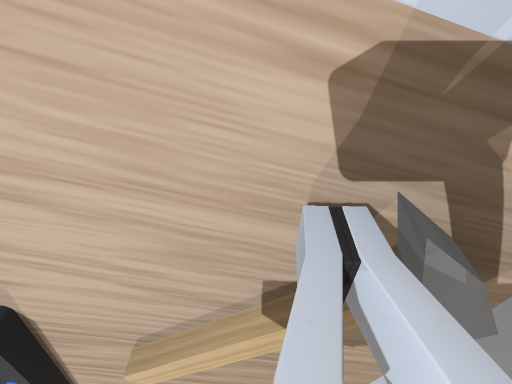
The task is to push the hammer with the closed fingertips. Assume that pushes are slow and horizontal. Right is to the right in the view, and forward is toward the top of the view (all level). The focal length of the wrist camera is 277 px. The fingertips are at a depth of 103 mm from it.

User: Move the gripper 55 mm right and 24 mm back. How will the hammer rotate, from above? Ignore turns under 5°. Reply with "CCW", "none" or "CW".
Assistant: CW

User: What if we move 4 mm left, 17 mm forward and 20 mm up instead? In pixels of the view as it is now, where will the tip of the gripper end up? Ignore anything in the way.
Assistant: [340, 238]

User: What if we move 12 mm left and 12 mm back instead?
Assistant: [295, 249]

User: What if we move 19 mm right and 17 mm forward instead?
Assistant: [395, 192]
